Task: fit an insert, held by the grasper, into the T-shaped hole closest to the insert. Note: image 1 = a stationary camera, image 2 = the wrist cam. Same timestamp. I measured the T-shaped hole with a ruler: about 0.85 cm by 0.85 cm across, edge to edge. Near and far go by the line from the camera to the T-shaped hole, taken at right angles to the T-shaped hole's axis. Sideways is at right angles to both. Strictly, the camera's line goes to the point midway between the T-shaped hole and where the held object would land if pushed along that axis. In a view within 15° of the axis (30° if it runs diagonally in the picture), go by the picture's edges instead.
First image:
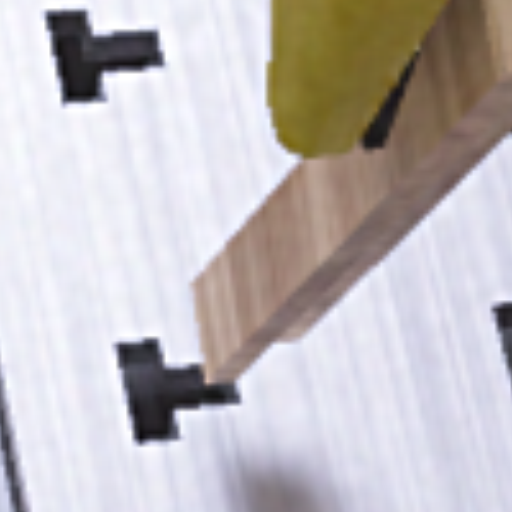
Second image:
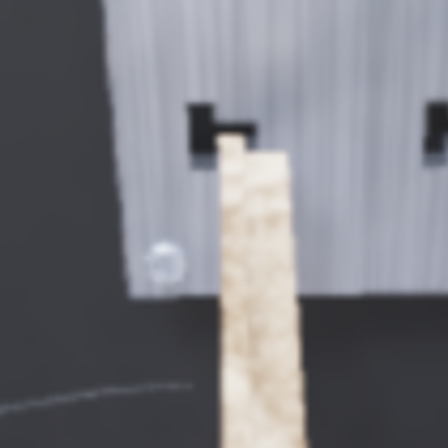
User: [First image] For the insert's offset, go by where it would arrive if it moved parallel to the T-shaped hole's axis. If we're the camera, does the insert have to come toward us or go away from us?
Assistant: toward us

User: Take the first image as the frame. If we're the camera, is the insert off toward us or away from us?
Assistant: away from us

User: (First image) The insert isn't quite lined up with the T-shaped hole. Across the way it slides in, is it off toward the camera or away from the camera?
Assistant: away

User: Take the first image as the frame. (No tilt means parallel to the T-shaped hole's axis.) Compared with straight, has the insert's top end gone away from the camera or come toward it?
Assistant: Toward

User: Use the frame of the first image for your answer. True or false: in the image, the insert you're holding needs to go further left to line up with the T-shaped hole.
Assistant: True

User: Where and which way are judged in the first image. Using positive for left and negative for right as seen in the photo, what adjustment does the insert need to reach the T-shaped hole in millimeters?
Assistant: +3.2 mm

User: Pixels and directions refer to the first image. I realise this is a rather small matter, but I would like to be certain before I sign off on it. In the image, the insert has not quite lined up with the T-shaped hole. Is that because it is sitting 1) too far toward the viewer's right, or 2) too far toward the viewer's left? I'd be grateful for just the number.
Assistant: 1

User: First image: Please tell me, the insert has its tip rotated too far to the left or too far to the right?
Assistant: Too far to the left.
